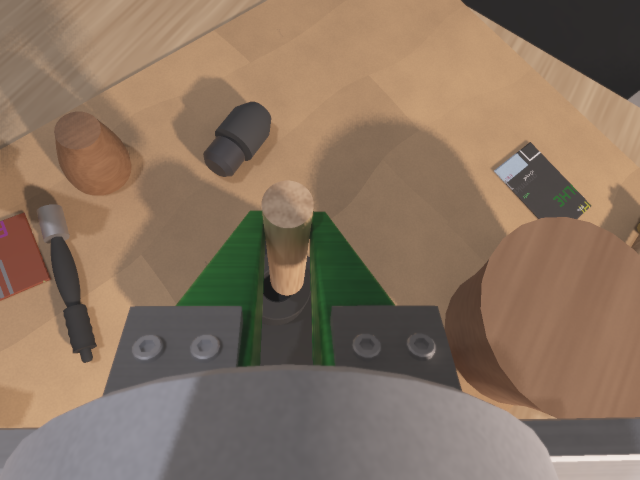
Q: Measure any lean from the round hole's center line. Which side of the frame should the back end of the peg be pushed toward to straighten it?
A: Right

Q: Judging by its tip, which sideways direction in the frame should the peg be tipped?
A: Left

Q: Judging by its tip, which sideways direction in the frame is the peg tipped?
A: Right

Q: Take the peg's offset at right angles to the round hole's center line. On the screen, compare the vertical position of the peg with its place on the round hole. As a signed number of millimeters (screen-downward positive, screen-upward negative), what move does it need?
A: -1.6 mm

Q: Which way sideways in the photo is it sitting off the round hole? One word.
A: right
